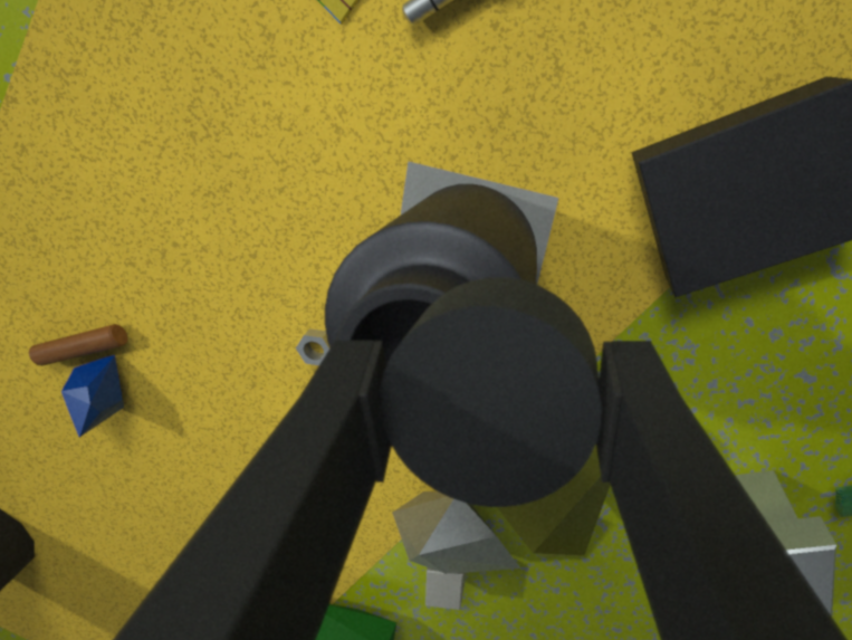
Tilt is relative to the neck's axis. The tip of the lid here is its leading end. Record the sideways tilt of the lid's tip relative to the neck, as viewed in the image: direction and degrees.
Right, 3°

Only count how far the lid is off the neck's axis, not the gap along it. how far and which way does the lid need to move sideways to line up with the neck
17.7 mm left

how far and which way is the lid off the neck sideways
17.7 mm right

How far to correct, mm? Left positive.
17.7 mm
